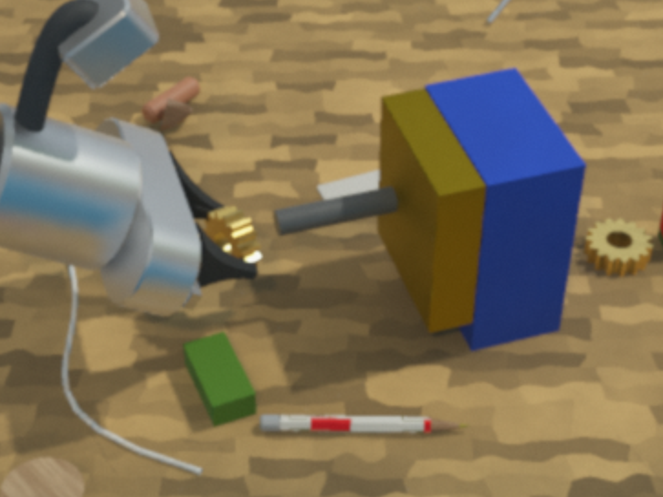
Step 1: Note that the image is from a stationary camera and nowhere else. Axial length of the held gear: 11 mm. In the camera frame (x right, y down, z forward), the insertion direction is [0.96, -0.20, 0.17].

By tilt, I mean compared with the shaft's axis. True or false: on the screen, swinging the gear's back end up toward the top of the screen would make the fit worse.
False

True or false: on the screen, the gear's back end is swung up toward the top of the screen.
False

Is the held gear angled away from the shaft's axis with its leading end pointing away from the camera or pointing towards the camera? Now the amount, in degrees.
Away, 20.2°

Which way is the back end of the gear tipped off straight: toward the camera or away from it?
The back end is tipped toward the camera.

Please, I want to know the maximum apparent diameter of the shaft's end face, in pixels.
27 px

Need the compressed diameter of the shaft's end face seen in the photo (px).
5 px

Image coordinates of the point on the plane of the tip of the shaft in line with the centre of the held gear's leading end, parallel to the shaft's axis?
(274, 231)

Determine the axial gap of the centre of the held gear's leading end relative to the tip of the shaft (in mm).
18 mm

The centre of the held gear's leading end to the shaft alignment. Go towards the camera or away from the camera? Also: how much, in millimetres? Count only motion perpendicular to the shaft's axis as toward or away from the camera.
Hard to tell from this view: somewhere between 23 mm towards and 2 mm towards. A closer look or another angle would help.

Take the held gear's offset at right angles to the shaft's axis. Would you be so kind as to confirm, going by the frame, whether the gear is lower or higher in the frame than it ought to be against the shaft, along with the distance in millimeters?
Lower, 4 mm

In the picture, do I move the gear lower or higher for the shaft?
Move it higher in the picture.

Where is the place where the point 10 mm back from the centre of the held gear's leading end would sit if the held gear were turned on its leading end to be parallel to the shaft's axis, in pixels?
(221, 242)

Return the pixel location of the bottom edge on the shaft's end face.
(279, 236)

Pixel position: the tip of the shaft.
(276, 223)

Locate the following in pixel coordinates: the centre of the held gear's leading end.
(240, 238)

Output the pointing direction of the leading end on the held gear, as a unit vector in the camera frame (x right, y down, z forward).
[0.81, -0.32, 0.49]
